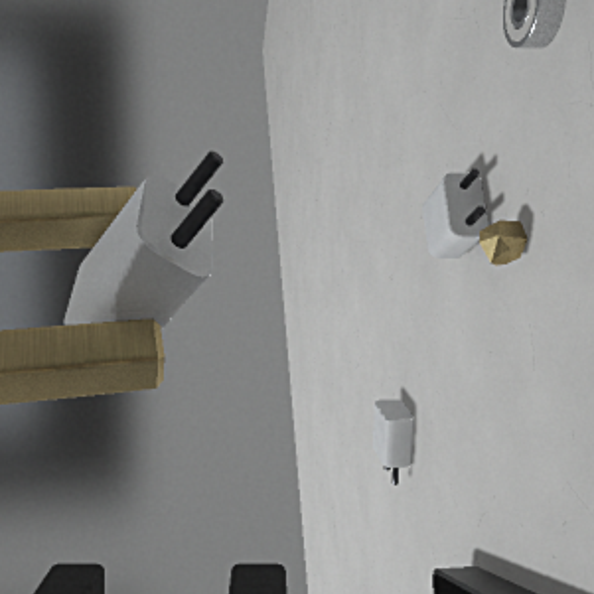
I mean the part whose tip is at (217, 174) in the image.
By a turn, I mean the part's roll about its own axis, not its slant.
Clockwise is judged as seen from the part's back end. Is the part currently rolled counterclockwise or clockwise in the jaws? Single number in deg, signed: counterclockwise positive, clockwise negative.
14

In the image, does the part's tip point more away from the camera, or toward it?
Toward

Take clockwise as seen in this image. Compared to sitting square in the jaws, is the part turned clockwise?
Yes
